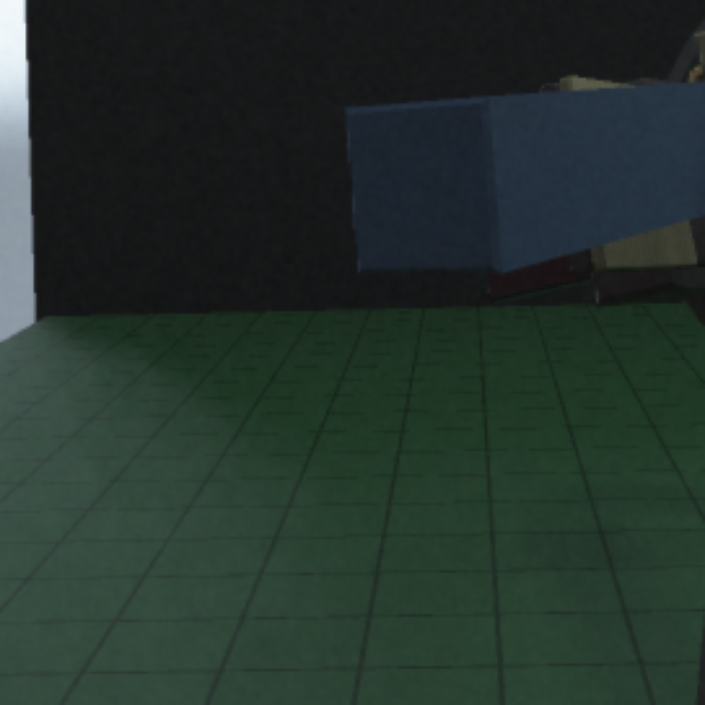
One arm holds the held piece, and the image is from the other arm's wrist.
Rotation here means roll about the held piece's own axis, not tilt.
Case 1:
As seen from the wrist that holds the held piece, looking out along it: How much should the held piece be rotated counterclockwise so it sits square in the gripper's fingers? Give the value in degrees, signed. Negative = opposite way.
-12
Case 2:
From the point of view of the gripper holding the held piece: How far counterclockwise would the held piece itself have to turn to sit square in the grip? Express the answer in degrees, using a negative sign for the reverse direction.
-12
